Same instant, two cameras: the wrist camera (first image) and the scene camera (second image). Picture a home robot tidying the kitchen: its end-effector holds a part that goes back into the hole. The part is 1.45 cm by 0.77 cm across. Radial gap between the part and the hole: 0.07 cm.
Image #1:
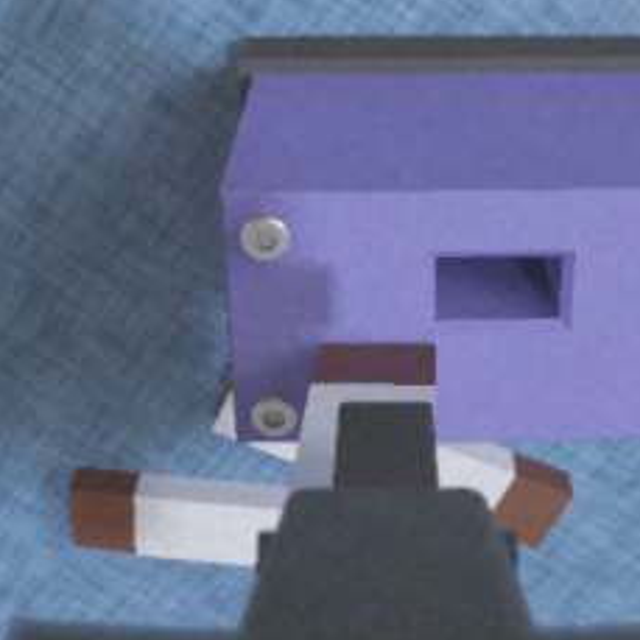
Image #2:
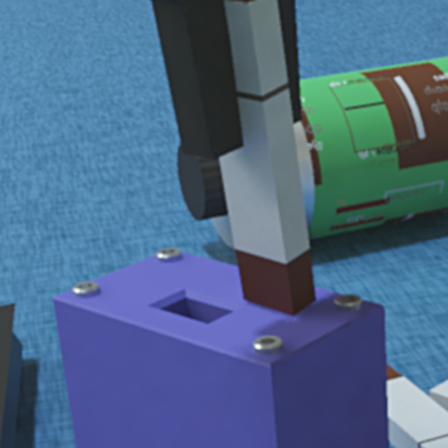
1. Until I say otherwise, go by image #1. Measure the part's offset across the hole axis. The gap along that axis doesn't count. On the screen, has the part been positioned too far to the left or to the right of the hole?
It has been positioned too far to the left.
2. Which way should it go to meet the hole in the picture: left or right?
Right
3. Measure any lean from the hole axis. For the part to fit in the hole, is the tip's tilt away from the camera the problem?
Yes
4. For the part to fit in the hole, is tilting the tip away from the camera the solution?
No
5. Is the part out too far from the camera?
Yes
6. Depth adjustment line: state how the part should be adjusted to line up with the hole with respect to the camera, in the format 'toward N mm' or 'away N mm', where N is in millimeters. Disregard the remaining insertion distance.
toward 9 mm
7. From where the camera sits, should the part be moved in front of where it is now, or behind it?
in front
